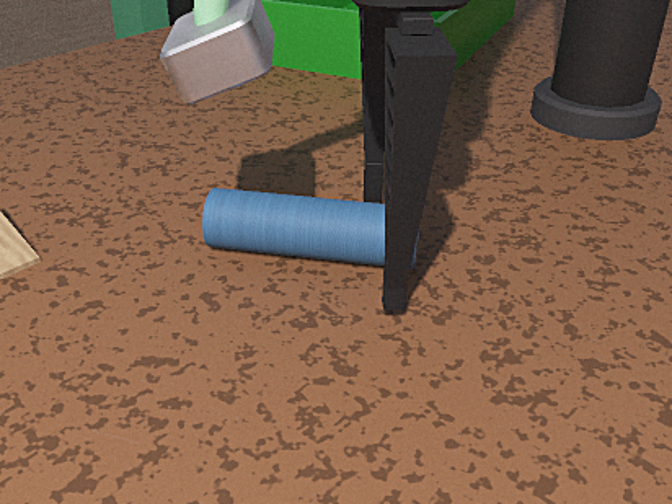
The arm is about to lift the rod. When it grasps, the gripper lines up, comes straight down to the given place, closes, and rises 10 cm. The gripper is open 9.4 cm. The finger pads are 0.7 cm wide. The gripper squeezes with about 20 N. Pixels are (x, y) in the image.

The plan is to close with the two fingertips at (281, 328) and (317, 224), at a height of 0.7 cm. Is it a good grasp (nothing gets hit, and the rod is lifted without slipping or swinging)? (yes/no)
yes
